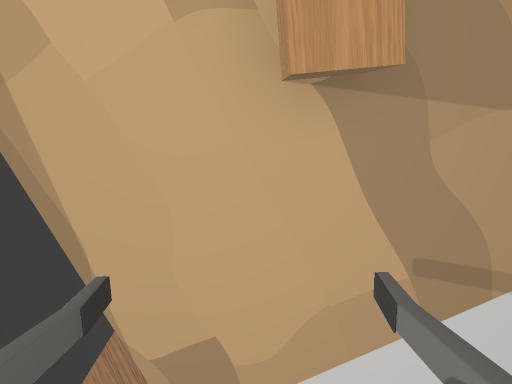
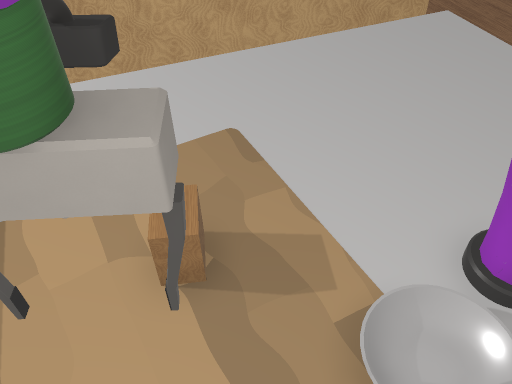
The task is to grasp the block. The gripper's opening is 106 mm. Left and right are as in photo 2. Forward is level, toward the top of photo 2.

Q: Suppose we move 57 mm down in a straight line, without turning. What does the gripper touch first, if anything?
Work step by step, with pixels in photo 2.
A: Path of the gripper's tip: (99, 308) to (117, 345)
Height above the table: 94 mm to 37 mm
Nothing is in the way.
Answer: Nothing
